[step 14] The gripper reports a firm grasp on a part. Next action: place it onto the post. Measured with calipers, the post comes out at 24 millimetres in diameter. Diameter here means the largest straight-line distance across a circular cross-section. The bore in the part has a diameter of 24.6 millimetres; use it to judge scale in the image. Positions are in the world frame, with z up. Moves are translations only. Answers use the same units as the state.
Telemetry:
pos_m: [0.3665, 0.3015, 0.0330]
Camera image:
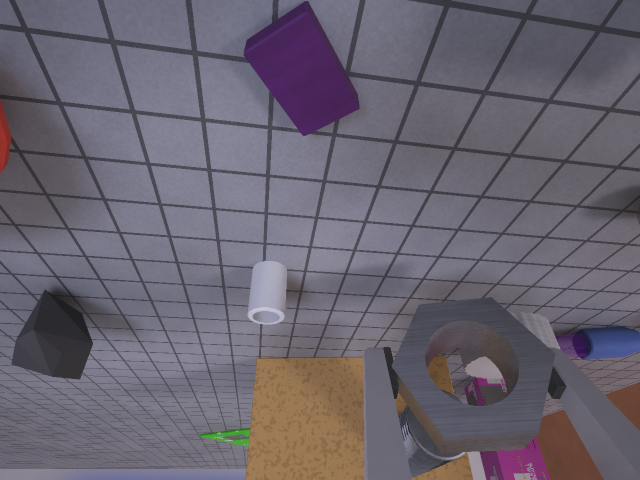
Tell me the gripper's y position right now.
0.3015 m
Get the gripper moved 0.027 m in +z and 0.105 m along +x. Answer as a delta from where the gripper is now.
[0.1050, 0.0000, 0.0270]
